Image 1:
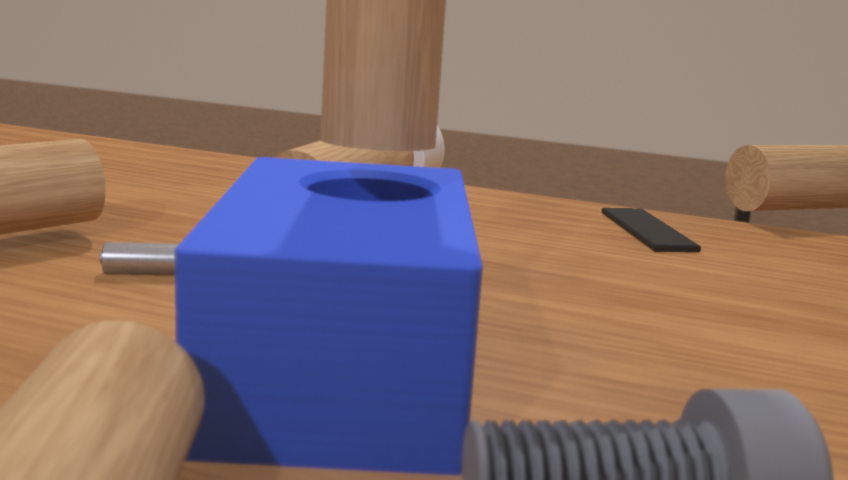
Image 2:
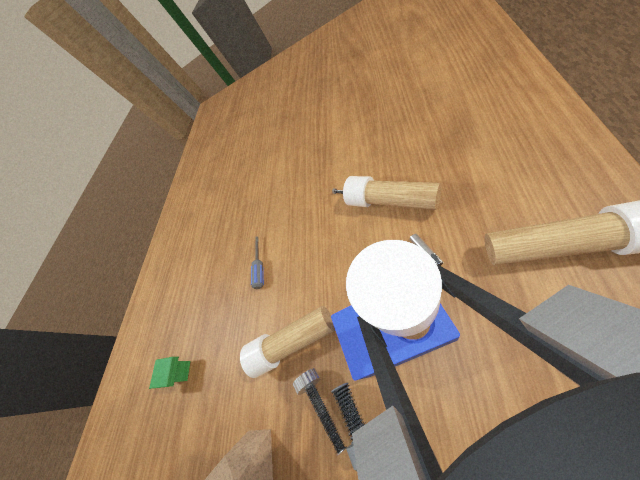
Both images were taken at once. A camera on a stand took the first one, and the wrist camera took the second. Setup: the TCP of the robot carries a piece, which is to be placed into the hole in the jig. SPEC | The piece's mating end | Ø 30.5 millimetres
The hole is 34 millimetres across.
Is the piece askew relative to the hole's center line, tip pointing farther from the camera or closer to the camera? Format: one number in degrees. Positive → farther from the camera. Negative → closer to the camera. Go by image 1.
-3
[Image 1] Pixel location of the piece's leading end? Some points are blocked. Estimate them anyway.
(378, 143)
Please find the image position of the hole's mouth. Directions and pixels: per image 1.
(370, 184)
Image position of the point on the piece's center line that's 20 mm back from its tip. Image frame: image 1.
(382, 66)
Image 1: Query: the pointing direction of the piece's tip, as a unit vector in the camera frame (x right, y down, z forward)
[-0.07, 0.98, 0.21]
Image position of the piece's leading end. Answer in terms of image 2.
(410, 319)
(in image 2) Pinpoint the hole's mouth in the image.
(410, 319)
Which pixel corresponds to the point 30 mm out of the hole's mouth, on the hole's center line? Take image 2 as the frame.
(405, 314)
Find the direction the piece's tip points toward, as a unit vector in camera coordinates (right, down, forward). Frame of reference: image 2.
[0.39, 0.43, 0.81]
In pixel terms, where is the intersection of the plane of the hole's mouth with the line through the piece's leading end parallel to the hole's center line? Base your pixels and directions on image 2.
(412, 321)
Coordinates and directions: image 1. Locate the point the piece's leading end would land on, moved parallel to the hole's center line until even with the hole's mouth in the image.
(376, 184)
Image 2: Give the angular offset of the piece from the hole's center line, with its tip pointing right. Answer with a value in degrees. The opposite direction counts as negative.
-3
